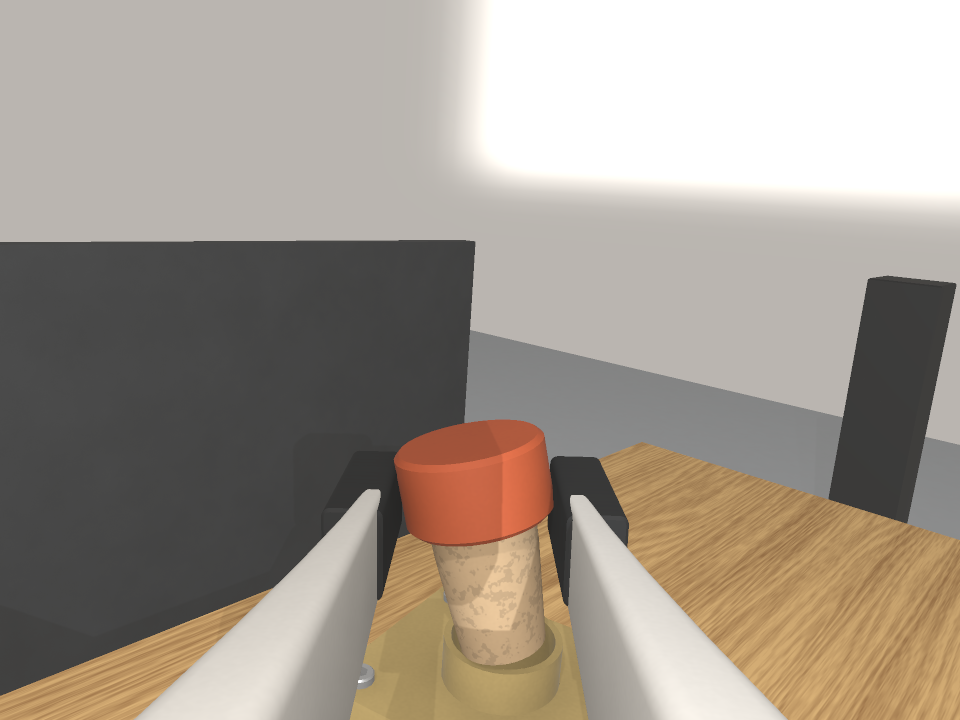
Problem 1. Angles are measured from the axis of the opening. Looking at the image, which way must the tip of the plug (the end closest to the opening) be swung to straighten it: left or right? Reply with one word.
left
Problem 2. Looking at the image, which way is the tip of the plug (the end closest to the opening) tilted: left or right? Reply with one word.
right
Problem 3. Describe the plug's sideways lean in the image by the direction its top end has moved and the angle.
Left, 13°
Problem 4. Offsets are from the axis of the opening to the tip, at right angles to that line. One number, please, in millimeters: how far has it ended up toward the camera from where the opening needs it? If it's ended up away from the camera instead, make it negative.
+4.3 mm
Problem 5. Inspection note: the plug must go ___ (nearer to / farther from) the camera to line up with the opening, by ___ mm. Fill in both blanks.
Farther from, 4.3 mm
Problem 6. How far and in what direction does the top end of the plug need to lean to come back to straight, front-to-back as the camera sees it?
2° toward the camera
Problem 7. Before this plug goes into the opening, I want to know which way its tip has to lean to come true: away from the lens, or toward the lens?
Away from the lens
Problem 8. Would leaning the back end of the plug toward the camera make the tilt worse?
No
